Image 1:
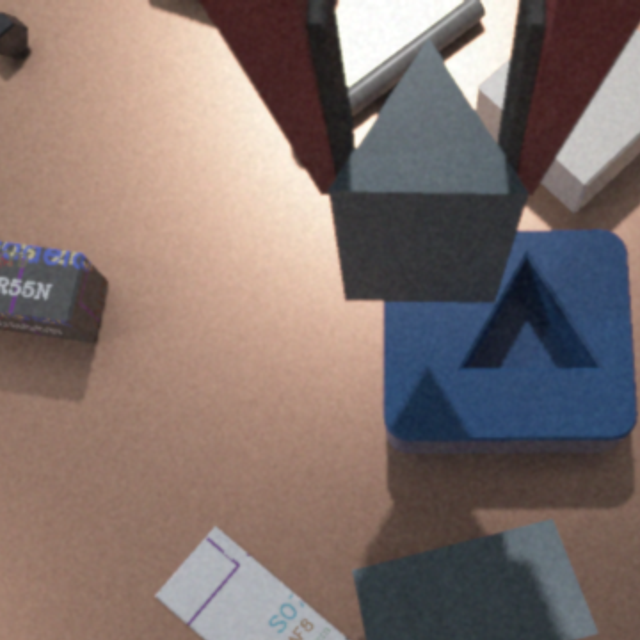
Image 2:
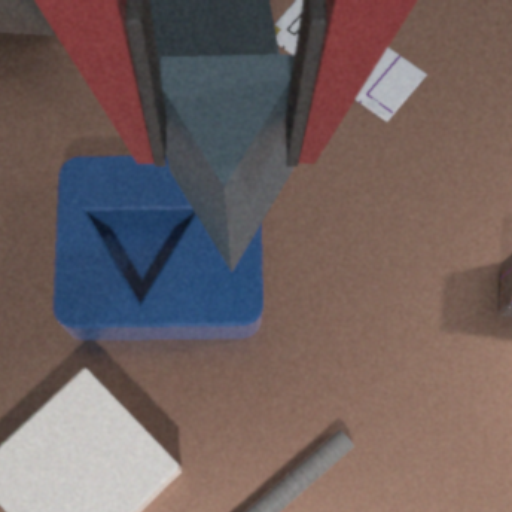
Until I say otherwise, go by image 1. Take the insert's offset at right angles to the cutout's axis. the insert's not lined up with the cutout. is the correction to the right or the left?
to the right
